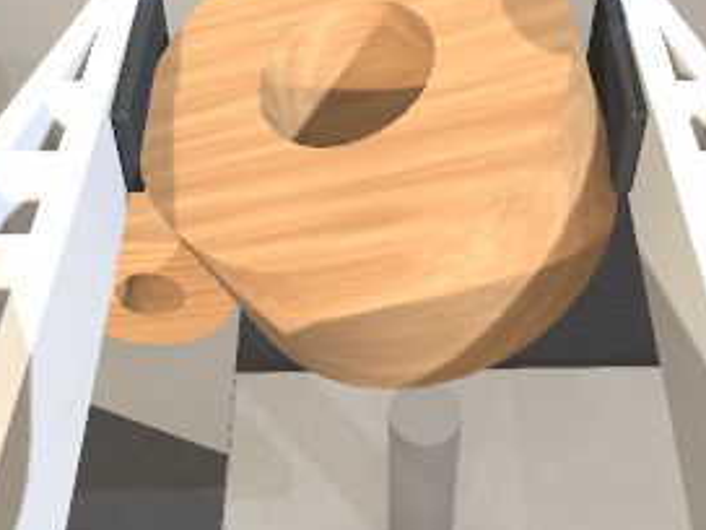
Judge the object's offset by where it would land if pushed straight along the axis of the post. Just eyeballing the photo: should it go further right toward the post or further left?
It should go further right.
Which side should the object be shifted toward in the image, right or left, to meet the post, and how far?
Right, 1.6 mm
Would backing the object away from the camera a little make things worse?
No
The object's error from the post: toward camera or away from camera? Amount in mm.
Toward camera, 3.1 mm.
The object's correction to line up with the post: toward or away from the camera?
Away
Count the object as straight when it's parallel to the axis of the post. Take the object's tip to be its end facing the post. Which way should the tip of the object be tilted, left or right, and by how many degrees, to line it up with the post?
Left, 18 degrees
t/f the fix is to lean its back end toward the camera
false
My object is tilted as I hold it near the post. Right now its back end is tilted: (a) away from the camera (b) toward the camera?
b
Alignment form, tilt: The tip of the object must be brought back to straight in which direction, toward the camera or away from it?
The tip must be brought back 8° toward the camera.
